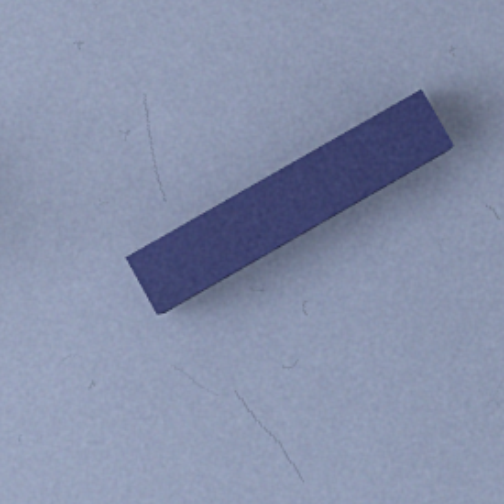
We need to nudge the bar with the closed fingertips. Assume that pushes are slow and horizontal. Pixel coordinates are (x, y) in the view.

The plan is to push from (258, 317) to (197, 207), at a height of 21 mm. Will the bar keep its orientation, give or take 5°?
No.
